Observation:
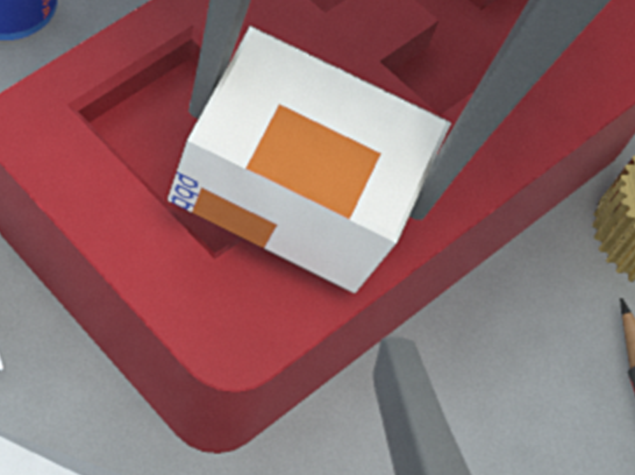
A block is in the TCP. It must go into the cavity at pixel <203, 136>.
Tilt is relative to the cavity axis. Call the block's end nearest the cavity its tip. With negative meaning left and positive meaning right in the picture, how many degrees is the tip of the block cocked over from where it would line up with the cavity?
-6°
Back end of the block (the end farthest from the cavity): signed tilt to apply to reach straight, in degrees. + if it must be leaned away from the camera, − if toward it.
5°
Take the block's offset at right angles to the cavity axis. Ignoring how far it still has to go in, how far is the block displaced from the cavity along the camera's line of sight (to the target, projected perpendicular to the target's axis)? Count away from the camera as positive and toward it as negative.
-17.3 mm
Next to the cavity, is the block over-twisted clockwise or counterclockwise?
counterclockwise
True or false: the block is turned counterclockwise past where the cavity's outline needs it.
True
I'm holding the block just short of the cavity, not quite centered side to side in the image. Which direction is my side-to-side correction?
Leftward.
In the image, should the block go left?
Yes
